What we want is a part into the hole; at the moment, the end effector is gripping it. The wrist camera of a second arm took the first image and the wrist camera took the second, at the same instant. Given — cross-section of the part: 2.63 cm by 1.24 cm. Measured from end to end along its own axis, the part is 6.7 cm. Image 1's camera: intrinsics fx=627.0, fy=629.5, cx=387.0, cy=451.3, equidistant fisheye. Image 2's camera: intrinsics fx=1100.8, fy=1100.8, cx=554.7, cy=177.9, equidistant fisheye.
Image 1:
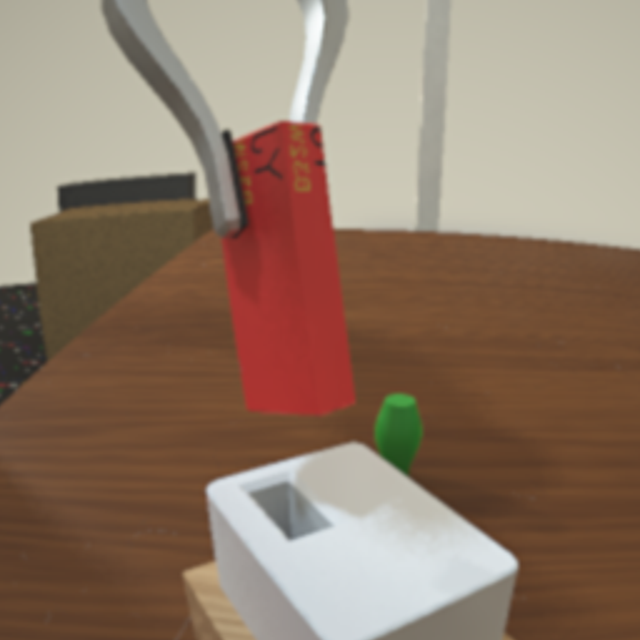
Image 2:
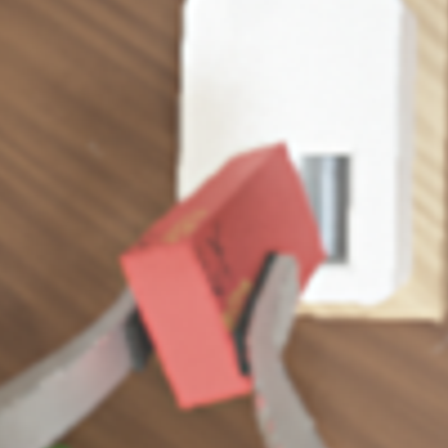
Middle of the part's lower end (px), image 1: (299, 408)
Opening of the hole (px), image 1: (289, 502)
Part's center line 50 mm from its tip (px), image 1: (271, 204)
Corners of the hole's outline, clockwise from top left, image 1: (246, 486), (288, 474), (335, 520), (290, 536)
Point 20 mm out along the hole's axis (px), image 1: (286, 435)
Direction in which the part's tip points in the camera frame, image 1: [0.12, 0.95, 0.28]
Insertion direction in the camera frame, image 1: [-0.04, 0.88, 0.48]
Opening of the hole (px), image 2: (321, 208)
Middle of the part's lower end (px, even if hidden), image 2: (280, 203)
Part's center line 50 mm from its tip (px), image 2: (214, 287)
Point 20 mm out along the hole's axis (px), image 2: (303, 211)
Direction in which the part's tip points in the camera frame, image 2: [-0.01, -0.26, 0.97]
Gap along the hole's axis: 27.6 mm
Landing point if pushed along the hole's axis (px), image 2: (309, 201)
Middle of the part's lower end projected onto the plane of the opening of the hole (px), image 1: (302, 502)

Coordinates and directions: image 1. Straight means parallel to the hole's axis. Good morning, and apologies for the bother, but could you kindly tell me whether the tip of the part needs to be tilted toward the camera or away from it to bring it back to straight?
Away

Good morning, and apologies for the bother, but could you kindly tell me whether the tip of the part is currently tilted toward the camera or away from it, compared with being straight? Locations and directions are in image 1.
Toward

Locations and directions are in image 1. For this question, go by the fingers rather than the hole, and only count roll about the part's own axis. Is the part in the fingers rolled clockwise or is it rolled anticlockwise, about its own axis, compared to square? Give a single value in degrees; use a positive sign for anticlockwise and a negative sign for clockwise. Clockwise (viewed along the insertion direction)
17

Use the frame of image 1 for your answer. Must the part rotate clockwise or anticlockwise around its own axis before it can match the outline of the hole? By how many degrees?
Clockwise, 17 degrees

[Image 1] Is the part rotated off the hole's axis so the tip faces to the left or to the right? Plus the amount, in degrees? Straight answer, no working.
Right, 7 degrees

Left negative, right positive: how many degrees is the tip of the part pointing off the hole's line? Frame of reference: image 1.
7°
